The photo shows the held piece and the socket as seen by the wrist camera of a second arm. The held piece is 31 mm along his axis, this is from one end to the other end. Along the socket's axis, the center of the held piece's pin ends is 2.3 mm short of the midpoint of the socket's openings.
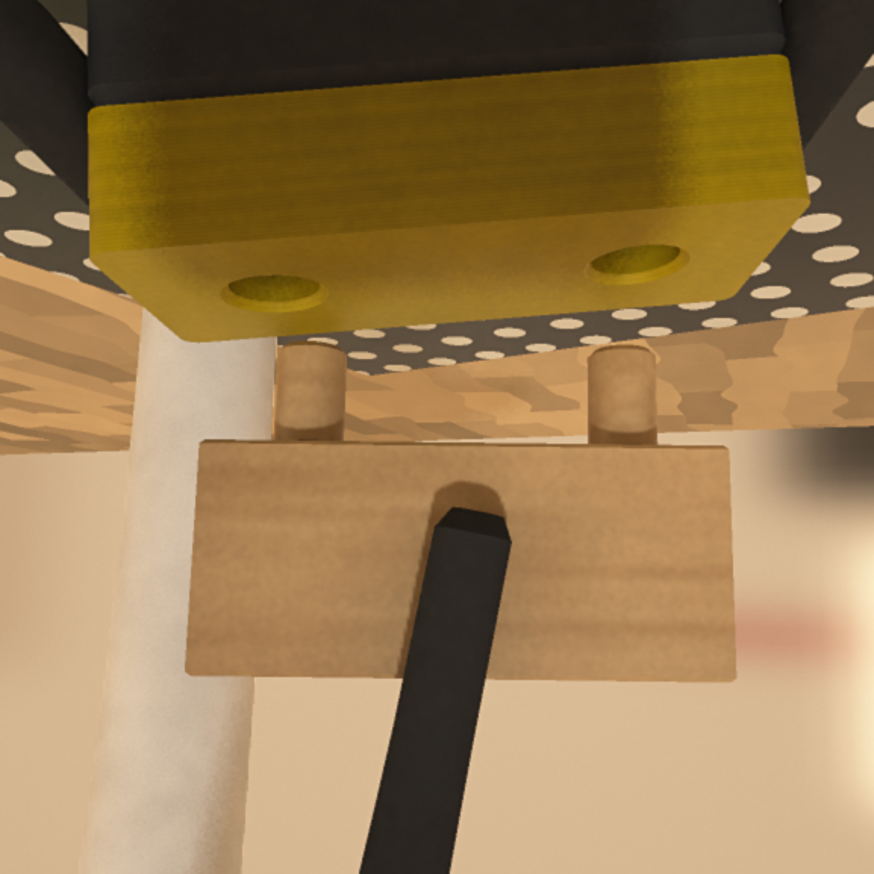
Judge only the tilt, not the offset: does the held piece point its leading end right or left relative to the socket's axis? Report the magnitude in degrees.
Right, 6 deg
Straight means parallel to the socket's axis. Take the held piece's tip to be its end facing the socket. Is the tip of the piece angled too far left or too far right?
Too far right
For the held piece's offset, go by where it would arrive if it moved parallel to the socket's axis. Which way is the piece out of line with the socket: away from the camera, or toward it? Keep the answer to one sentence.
It is out of line away from the camera.
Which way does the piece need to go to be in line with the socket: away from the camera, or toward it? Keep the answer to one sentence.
It needs to go toward the camera.
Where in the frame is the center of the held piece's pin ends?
[467, 350]
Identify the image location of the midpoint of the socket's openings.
[456, 280]
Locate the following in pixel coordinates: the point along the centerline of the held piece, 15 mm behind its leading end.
[464, 500]
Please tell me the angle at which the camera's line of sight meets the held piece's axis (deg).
74 deg
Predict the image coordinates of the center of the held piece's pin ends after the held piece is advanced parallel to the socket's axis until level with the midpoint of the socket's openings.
[465, 328]
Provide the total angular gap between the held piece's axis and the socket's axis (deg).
6 deg
